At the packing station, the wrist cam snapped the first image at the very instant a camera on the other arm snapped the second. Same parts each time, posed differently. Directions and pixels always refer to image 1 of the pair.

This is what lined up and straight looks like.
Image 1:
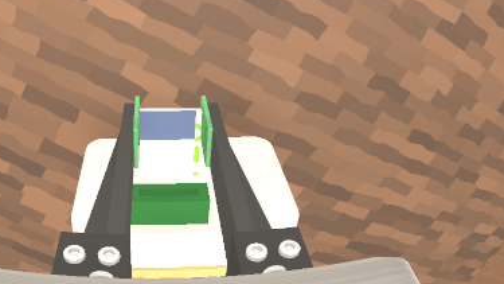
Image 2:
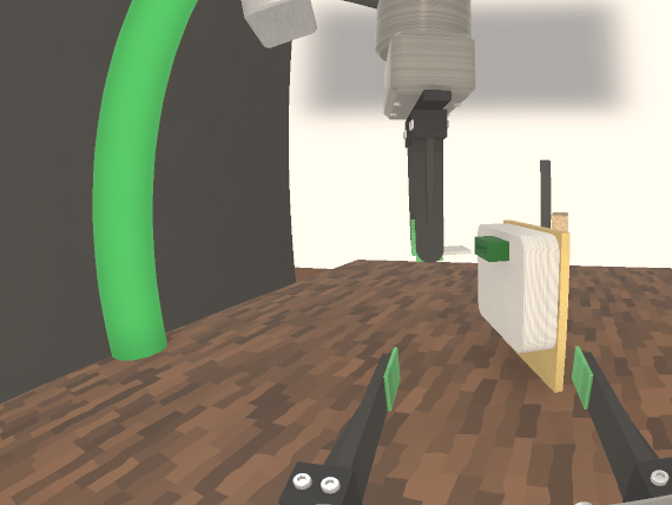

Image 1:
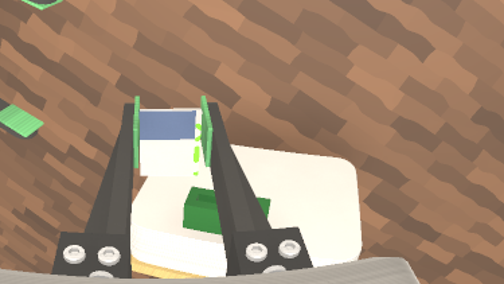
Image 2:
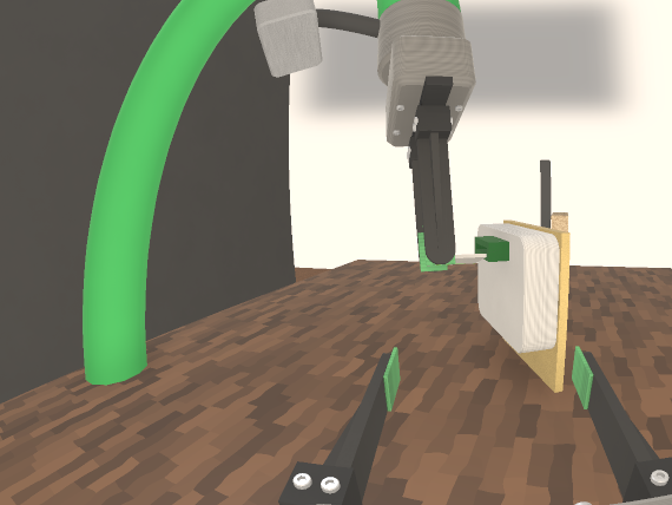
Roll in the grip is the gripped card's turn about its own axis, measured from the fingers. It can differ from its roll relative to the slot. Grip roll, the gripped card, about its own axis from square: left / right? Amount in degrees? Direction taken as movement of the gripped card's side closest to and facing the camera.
0°

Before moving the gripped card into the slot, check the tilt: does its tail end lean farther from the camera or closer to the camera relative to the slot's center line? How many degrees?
0°

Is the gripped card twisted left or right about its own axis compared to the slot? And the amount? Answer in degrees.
Right, 19°

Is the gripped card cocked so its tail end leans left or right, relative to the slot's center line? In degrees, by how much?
0°

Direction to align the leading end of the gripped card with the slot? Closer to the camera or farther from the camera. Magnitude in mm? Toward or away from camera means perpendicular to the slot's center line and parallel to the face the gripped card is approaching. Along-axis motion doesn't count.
Closer, 7 mm

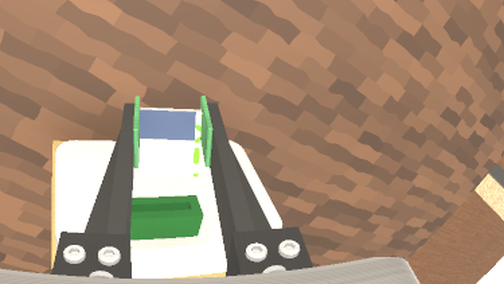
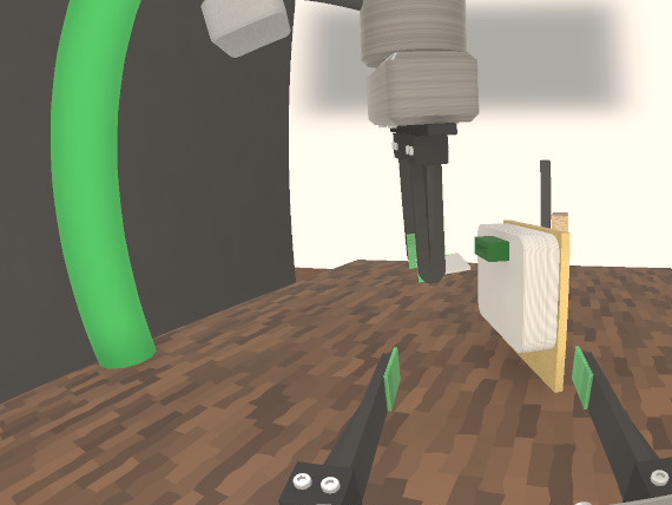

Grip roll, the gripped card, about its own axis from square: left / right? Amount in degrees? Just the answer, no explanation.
Left, 5°

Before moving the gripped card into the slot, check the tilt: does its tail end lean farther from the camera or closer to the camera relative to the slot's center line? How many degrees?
Farther, 2°

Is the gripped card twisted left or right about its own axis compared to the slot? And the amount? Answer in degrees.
Left, 15°

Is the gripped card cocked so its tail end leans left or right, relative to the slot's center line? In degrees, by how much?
Left, 7°

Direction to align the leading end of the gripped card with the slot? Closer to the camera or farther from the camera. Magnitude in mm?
Closer, 9 mm

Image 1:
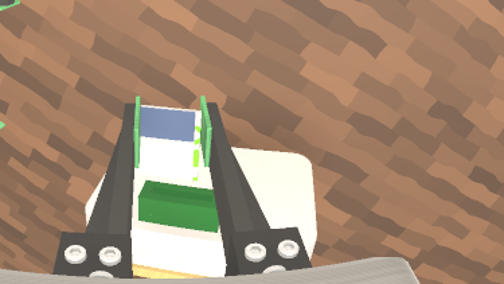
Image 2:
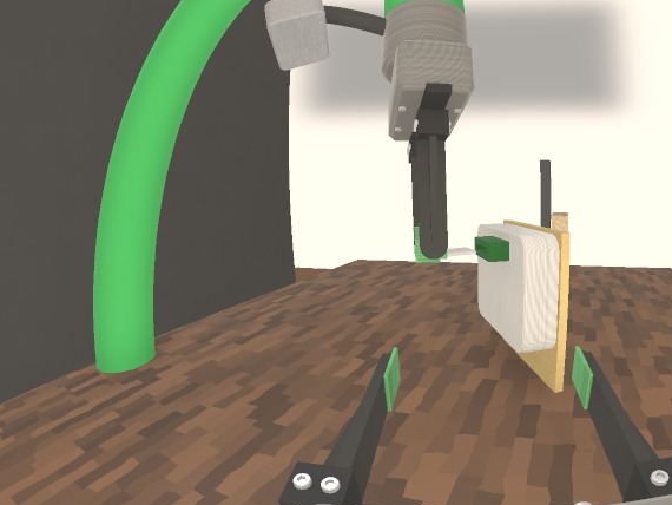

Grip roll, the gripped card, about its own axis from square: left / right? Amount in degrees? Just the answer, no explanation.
Left, 13°

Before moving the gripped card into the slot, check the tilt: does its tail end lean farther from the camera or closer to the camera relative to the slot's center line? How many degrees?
Farther, 2°

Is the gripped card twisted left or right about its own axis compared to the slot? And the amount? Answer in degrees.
Right, 2°

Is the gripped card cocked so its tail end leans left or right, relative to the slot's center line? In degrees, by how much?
0°

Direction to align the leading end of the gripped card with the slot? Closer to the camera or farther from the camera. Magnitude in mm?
Closer, 1 mm
